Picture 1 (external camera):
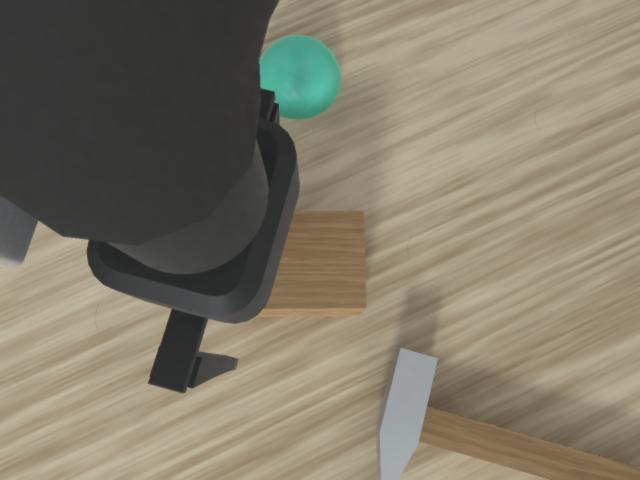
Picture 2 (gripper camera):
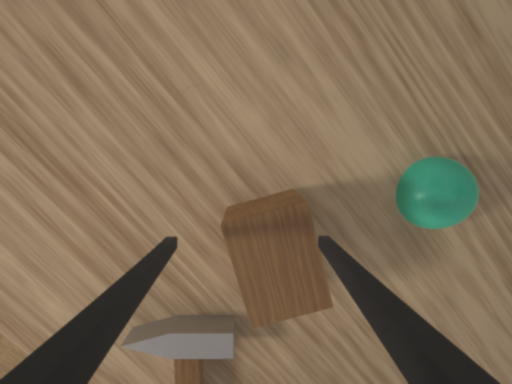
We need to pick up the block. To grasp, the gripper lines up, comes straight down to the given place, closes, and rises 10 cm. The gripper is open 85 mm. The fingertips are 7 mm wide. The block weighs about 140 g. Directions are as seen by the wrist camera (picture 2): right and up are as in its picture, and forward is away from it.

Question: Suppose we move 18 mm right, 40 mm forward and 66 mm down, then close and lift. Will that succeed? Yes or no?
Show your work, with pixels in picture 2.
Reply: Open fingertips: (217, 318) and (328, 317)
Their height above the table: 32 mm
Way in: clear.
Between the pads: nothing. They close 4 mm to the side of it.
Answer: No

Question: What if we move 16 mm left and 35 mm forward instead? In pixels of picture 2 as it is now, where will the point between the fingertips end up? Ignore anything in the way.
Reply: (227, 232)

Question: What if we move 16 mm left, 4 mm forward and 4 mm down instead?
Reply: (222, 246)
